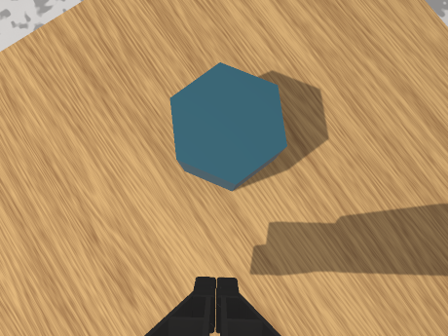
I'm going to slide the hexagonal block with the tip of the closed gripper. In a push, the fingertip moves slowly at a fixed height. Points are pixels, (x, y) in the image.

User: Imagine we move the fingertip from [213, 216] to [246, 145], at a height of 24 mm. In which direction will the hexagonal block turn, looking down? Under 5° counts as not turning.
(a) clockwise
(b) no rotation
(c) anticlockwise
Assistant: c
